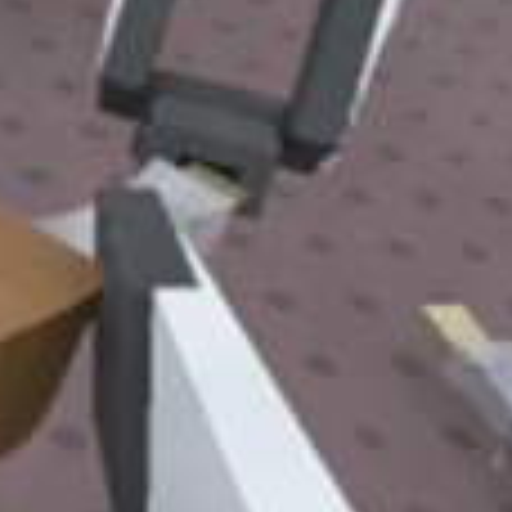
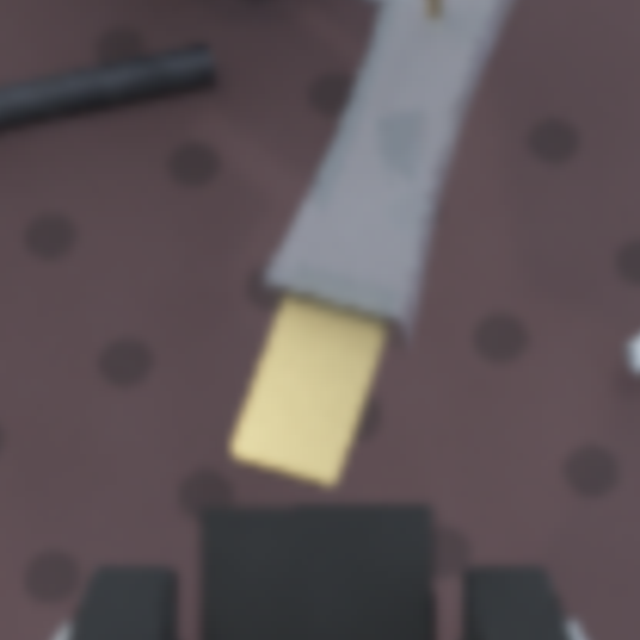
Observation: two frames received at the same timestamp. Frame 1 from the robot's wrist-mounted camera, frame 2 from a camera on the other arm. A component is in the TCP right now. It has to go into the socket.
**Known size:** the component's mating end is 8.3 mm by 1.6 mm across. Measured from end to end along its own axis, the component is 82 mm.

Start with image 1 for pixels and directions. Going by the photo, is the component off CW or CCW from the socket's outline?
It's off 9° CW.

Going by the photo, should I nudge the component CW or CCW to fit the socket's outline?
Nudge it 9° CCW.

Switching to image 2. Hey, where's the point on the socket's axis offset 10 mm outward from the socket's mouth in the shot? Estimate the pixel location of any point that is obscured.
[311, 390]

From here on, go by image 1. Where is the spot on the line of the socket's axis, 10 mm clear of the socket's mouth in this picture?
[201, 194]

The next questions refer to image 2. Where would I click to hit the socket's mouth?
[314, 518]

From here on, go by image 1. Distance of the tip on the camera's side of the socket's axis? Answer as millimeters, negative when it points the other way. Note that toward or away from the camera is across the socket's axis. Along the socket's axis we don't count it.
0

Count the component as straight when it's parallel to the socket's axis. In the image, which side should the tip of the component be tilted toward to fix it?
Left

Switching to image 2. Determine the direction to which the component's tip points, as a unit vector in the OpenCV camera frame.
[-0.32, 0.92, -0.21]

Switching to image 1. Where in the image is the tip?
[220, 184]

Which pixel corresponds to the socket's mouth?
[204, 170]

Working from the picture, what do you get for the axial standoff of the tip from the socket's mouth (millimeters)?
4

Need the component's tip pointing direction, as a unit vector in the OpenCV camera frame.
[0.49, -0.18, 0.85]

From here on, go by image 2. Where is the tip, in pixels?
[283, 471]

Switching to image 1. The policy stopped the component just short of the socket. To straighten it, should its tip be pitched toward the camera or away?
Its tip should be pitched toward the camera.

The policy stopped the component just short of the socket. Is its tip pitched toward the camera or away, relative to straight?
Its tip is pitched away from the camera.

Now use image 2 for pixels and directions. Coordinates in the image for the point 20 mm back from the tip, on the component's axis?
[365, 232]

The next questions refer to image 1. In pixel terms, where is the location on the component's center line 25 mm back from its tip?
[143, 226]

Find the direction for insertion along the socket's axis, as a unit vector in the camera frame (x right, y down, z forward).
[0.18, -0.29, 0.94]

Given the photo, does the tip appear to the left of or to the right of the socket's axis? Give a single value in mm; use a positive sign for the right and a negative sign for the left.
2

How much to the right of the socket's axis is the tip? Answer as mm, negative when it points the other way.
2

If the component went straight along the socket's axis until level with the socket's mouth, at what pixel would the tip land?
[221, 175]

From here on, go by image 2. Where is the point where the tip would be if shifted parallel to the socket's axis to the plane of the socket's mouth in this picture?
[284, 519]

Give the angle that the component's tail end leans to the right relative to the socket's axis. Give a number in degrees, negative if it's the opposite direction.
20

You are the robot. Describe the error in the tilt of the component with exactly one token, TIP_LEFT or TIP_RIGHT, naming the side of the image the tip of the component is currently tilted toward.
TIP_LEFT
